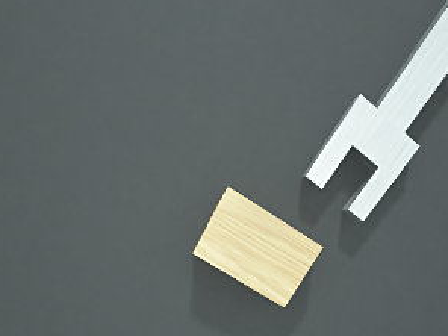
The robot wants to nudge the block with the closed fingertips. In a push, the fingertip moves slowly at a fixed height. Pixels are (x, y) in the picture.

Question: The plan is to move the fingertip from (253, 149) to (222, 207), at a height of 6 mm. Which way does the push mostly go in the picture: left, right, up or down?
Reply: down

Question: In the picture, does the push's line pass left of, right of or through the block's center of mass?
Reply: Left of it

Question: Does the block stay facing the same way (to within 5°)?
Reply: No.
